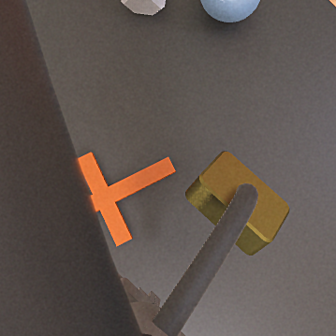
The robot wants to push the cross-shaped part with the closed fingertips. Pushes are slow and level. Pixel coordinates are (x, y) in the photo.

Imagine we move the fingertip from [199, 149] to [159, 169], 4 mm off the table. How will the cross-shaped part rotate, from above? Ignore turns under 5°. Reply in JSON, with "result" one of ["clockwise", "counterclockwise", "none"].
{"result": "none"}
